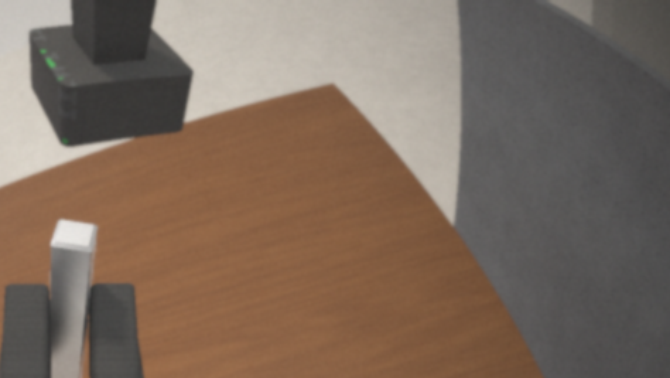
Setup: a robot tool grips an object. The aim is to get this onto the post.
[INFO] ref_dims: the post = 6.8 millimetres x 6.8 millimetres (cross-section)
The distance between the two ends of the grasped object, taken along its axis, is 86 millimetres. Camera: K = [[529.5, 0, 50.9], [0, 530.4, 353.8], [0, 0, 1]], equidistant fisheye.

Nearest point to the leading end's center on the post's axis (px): [81, 107]
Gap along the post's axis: 23.3 mm
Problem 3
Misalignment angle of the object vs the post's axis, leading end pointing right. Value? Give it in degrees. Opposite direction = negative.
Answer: 1
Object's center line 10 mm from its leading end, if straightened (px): [109, 40]
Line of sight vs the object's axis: 57 deg
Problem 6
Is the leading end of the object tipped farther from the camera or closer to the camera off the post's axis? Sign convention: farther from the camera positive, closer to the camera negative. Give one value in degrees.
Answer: 5
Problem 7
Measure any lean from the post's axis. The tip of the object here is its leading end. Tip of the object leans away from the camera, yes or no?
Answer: Yes
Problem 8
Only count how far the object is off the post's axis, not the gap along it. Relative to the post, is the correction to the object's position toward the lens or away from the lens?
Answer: Toward the lens
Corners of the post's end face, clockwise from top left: [60, 219], [95, 224], [89, 247], [53, 241]
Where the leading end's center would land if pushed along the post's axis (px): [93, 229]
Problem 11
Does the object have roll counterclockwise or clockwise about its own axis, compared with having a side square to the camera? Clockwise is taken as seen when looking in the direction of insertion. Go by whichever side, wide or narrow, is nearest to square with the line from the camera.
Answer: Counterclockwise
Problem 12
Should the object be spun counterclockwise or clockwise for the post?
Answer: Clockwise
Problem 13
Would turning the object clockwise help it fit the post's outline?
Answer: Yes.
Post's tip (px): [74, 232]
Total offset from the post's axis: 3.2 mm
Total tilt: 5 deg
